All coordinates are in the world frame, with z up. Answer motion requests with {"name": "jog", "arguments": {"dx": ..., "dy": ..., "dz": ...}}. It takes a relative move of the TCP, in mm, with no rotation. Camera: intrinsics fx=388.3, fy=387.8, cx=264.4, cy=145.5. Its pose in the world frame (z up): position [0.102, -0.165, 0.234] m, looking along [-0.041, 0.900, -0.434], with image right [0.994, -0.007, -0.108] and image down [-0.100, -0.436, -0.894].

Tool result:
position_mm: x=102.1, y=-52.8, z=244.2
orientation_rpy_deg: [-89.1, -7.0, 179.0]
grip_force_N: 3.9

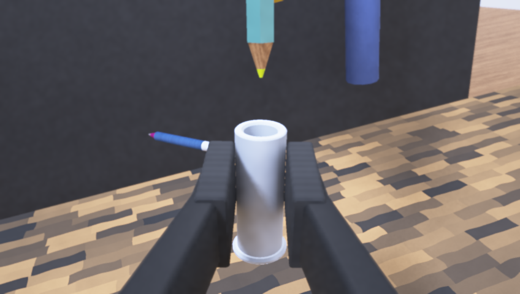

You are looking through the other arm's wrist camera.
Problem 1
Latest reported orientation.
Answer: [-89.1, -7.0, 179.0]
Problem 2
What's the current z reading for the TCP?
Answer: 244.2
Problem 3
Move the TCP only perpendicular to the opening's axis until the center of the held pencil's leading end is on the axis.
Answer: {"name": "jog", "arguments": {"dx": 0.1, "dy": -2.8, "dz": 0.0}}
